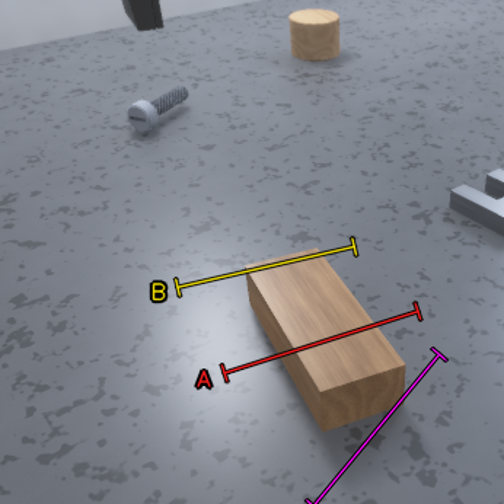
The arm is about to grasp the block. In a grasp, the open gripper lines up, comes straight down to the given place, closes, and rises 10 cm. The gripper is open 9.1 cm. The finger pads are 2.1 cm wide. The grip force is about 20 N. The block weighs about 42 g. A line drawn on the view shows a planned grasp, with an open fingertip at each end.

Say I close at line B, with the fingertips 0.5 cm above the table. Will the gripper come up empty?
Yes
